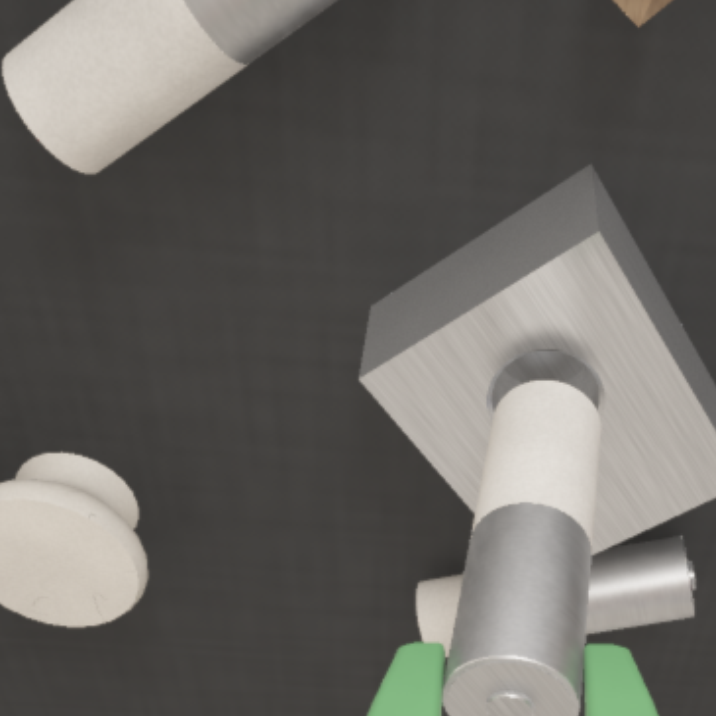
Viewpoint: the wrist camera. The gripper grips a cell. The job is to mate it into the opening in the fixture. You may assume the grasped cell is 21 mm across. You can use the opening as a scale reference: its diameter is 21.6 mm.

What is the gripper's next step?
Swing the cell's back end 6° right, pivoting on its tip. Then push it straight in.
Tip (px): (546, 426)
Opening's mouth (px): (545, 402)
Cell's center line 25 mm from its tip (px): (535, 510)
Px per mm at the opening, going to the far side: 4.4
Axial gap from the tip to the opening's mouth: 8.1 mm
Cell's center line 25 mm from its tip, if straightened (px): (550, 509)
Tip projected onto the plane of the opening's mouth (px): (545, 402)
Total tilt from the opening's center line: 6°
